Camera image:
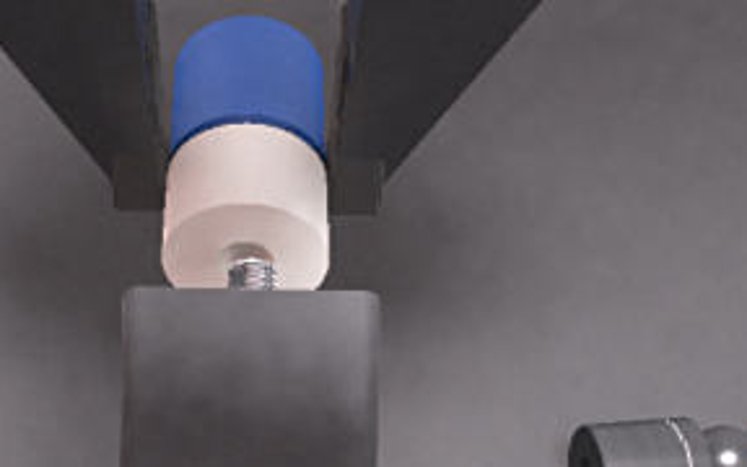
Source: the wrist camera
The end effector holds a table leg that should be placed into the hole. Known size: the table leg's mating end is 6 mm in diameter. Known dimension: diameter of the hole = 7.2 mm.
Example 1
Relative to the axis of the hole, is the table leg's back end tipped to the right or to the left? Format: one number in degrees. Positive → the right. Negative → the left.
0

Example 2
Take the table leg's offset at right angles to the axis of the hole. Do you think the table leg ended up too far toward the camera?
Yes

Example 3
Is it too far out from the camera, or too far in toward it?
Too far in toward the camera, 5 mm.

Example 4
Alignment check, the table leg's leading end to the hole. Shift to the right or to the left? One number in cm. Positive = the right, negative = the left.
-0.1

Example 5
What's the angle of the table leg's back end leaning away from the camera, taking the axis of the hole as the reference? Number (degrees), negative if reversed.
3

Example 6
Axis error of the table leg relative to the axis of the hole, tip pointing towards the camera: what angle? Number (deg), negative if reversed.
3

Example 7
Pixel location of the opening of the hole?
(245, 261)

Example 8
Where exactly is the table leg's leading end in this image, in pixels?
(252, 272)

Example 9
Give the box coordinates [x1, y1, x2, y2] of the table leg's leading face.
[228, 257, 276, 287]

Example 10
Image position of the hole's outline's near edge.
(245, 242)

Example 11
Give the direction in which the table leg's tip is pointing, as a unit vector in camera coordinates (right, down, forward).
[0.01, -0.85, 0.53]

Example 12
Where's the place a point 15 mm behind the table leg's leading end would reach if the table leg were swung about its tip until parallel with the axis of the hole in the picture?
(250, 374)

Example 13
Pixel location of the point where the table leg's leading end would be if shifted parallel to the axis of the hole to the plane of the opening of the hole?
(252, 233)

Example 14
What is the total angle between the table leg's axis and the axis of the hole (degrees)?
3
